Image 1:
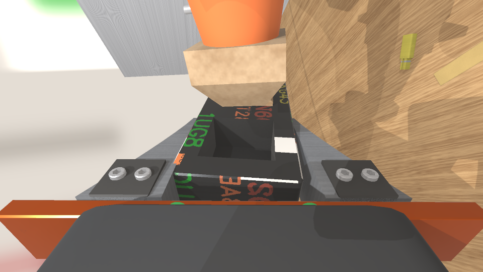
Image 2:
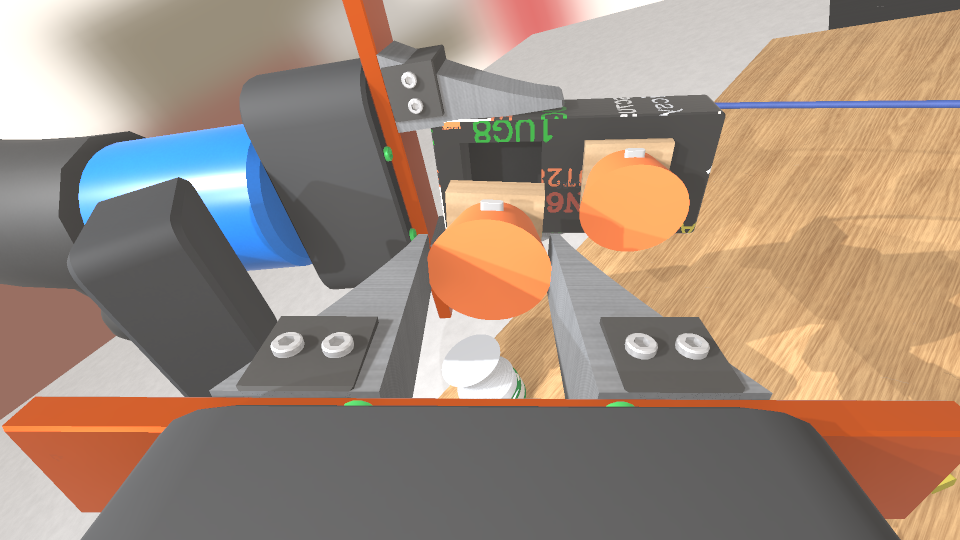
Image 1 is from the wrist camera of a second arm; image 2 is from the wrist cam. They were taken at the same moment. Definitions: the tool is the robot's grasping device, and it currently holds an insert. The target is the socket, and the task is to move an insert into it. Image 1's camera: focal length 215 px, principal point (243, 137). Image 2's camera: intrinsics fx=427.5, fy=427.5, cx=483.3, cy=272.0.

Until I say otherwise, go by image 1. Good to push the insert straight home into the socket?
Not yet. Tilt the insert's tail end 6 degrees right and 2 degrees closer to the camera, pivoting on its leading end. Roll it 3 degrees counterclockwise, as seen from its tail end. Shift the insert 2.6 mm left. Then guide it straight in.
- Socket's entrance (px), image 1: (240, 135)
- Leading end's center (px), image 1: (246, 97)
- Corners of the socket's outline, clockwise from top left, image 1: (213, 117), (273, 120), (275, 160), (197, 156)
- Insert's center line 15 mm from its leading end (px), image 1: (242, 54)
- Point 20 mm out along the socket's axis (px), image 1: (239, 90)
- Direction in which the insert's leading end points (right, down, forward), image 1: [0.10, 0.83, 0.54]
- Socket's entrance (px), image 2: (501, 180)
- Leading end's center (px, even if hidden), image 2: (498, 210)
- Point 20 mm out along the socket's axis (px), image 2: (496, 207)
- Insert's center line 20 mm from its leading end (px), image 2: (494, 238)
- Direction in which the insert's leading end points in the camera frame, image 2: [0.10, -0.53, 0.84]
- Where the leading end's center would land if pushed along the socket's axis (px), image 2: (502, 186)
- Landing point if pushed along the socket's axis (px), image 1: (246, 135)
